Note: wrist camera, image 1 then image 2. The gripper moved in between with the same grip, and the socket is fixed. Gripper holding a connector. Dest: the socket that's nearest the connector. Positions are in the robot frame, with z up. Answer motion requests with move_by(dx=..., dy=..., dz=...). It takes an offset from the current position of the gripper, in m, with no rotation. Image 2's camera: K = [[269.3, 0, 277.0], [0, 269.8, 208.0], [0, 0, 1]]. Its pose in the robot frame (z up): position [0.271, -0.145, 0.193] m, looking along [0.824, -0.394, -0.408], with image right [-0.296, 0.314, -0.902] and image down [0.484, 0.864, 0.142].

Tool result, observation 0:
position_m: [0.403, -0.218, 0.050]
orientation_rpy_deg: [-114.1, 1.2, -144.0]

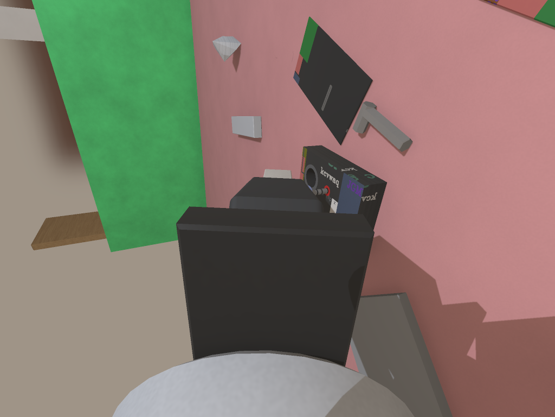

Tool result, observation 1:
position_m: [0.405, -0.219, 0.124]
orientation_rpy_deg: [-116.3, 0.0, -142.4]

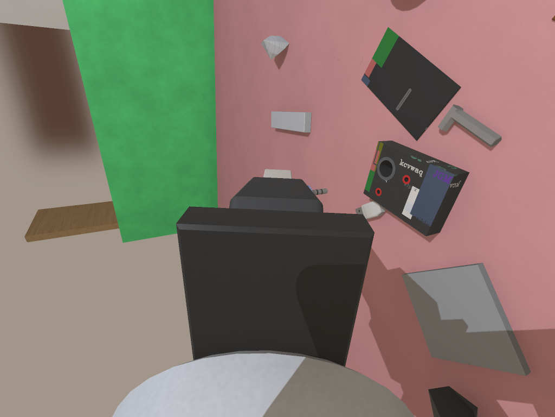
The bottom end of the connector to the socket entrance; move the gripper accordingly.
move_by(dx=0.000, dy=0.000, dz=-0.074)
